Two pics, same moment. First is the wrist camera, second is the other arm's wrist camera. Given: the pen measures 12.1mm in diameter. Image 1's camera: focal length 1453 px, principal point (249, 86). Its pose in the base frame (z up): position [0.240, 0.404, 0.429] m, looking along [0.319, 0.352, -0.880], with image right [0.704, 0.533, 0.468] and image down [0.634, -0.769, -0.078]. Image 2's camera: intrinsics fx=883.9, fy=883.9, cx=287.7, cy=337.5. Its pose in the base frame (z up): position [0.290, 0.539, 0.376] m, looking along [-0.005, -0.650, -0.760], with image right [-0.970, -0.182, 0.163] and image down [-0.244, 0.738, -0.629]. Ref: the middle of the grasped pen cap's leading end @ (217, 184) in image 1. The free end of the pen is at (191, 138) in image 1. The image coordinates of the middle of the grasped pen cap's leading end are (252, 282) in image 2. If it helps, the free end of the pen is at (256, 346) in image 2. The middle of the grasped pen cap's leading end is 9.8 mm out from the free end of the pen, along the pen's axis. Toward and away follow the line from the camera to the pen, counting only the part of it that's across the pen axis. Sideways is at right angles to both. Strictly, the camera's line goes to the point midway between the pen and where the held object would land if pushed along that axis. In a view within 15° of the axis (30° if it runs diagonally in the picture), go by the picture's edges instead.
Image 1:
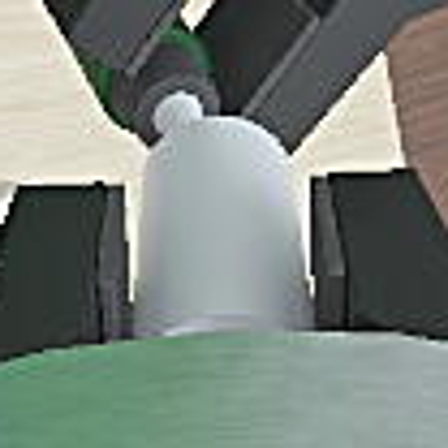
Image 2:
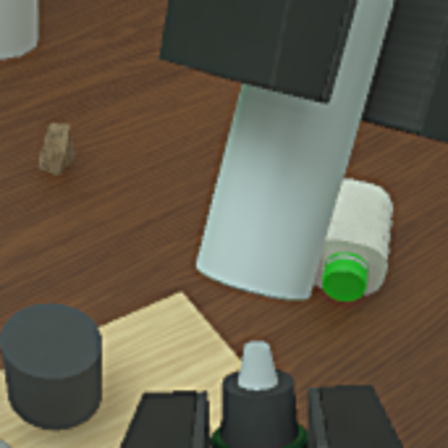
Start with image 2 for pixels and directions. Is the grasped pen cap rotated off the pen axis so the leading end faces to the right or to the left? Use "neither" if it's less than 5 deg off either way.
Left

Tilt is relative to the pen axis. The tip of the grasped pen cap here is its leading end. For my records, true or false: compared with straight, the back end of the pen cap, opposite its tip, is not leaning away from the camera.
False

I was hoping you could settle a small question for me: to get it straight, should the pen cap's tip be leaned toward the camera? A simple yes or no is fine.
No
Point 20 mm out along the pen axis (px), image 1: (248, 226)
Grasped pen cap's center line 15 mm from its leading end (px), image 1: (220, 248)
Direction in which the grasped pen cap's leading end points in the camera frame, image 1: [-0.04, -0.38, 0.93]
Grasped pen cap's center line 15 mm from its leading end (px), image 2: (280, 180)
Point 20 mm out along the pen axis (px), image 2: (252, 213)
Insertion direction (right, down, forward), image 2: [0.02, 0.93, 0.36]
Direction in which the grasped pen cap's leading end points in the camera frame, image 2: [-0.27, 0.94, 0.22]
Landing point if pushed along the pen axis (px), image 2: (254, 344)
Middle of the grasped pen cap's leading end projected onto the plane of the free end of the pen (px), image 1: (191, 142)

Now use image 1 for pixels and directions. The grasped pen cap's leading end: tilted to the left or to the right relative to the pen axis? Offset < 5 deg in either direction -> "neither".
Right

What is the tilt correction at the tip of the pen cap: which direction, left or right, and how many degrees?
Left, 13°
